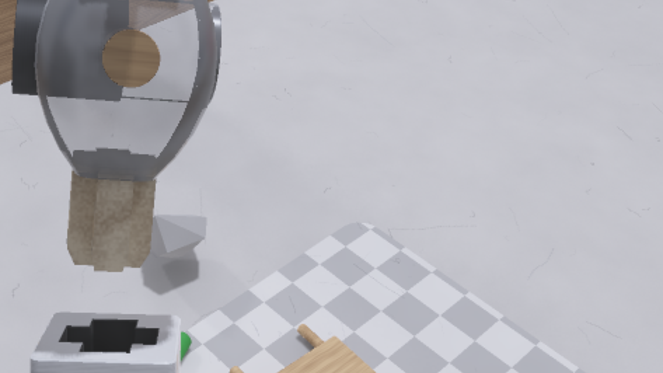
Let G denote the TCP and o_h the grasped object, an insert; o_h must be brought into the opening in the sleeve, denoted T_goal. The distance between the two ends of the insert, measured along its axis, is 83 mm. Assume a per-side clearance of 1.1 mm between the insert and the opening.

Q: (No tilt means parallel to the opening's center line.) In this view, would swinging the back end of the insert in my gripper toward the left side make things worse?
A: No
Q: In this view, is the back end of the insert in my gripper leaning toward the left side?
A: No
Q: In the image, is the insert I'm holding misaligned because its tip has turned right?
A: No
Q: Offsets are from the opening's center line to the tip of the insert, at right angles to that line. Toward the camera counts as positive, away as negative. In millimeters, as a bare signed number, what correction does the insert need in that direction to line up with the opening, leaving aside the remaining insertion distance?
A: 2.3
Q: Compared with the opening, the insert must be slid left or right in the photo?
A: Right
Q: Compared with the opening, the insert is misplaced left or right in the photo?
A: Left
